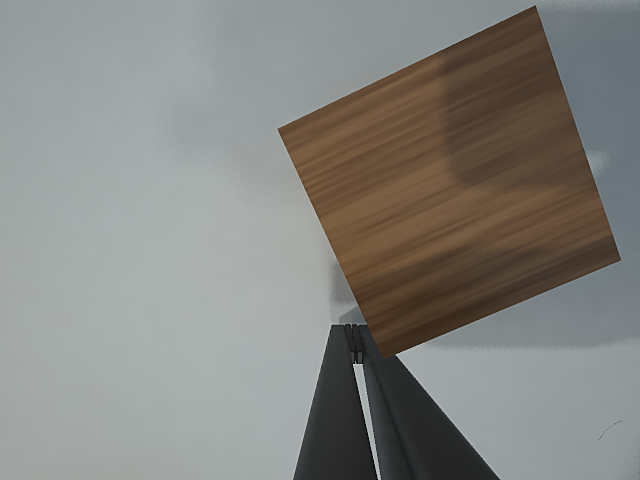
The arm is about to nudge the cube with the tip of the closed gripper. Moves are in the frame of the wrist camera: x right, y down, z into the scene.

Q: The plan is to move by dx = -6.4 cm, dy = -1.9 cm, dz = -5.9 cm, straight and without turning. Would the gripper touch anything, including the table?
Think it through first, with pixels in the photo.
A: Path of the gripper's tip: (350, 329) to (66, 304)
Height above the table: 0.4 cm to 6.0 cm
Nothing is in the way.
Answer: No
